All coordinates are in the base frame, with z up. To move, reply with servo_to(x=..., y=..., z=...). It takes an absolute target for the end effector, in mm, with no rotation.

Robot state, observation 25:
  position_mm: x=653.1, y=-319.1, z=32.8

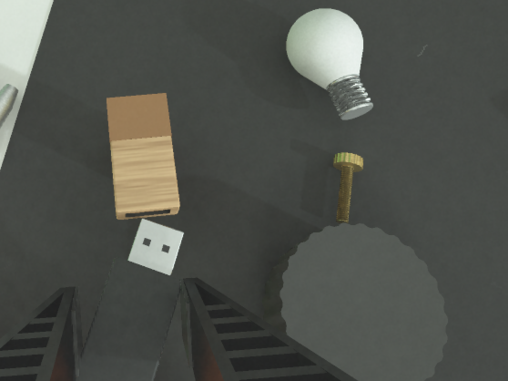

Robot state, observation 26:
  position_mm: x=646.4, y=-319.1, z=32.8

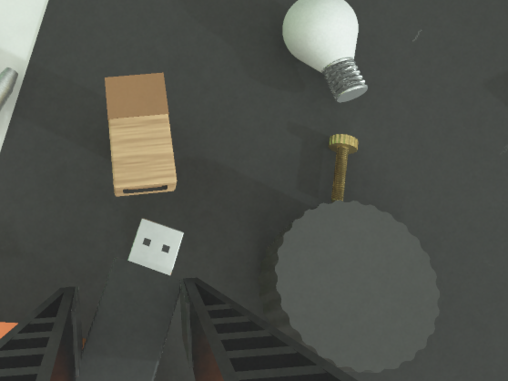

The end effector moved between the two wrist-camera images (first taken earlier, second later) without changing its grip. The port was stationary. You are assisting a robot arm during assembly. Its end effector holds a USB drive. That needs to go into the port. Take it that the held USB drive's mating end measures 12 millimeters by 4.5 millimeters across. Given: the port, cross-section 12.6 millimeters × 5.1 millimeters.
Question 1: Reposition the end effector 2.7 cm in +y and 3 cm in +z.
servo_to(x=646.4, y=-292.1, z=62.8)
